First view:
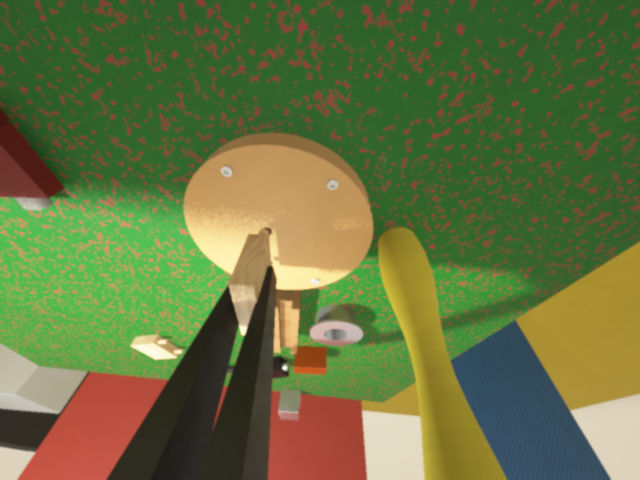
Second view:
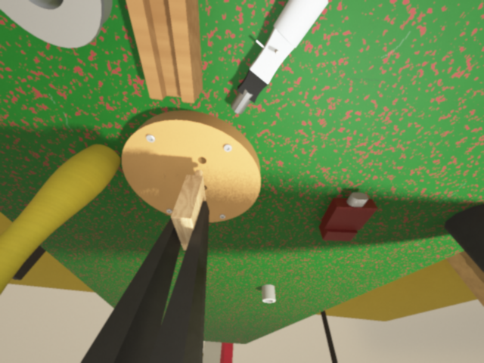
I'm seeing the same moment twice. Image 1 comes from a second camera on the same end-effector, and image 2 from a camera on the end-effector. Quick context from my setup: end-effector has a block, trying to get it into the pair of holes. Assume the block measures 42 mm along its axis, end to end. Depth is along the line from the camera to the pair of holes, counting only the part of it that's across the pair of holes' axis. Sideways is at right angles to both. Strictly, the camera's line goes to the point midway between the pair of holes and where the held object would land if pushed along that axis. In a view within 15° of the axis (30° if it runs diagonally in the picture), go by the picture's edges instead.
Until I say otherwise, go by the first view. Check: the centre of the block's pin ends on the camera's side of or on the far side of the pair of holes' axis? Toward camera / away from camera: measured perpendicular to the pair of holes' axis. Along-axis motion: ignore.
camera's side

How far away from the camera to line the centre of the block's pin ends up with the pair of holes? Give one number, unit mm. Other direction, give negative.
4.7

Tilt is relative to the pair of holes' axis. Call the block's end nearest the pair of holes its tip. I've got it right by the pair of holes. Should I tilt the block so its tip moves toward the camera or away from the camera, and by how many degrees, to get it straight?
Tip toward the camera, 3°

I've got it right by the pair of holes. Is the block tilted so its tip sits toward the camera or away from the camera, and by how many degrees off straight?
Tip away from the camera, 3°

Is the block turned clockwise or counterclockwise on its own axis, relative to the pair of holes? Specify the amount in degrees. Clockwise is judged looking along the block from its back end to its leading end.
2 degrees counterclockwise

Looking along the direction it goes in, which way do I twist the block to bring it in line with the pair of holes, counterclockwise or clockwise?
Twist it 2° clockwise.

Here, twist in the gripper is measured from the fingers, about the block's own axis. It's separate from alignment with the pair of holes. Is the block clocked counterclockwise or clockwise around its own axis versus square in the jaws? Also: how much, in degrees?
8 degrees clockwise
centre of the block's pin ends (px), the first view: (265, 250)
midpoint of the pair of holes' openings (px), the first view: (267, 248)
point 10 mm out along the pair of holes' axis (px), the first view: (264, 260)
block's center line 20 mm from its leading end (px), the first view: (258, 276)
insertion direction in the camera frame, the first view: [0.04, -0.69, 0.73]
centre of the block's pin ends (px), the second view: (201, 185)
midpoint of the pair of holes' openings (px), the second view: (202, 174)
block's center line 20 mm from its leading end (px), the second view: (194, 206)
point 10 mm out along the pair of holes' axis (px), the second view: (200, 184)
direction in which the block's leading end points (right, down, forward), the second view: [0.05, -0.72, 0.69]
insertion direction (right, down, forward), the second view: [0.04, -0.69, 0.73]
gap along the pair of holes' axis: 6.2 mm
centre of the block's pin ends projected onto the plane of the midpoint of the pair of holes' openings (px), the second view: (202, 179)
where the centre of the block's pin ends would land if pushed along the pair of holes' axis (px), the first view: (267, 242)

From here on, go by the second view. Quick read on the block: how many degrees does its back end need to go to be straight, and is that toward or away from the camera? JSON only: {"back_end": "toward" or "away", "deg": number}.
{"back_end": "toward", "deg": 3}
